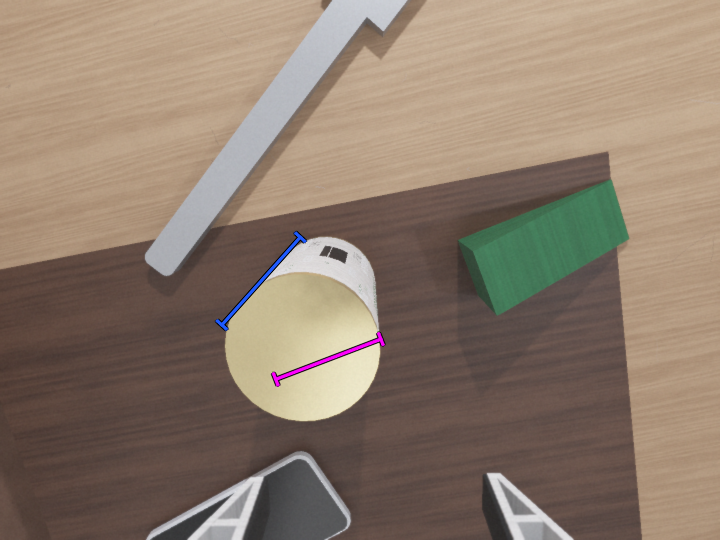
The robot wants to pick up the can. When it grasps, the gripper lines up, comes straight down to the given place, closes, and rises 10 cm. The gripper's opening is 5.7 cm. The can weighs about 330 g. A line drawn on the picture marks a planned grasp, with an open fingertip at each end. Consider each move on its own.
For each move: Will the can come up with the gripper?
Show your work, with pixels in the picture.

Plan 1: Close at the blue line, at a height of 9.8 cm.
Open fingertips: [221, 324] and [300, 237]
Way in: clear.
The fingers overlap it by 2.4 cm from their tips.
They meet a corner or a slope.
That's too steep for friction to hold.
Answer: No.

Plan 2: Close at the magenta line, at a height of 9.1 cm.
Open fingertips: [275, 379] and [380, 339]
Way in: a finger hits the can at [379, 353].
Answer: No.
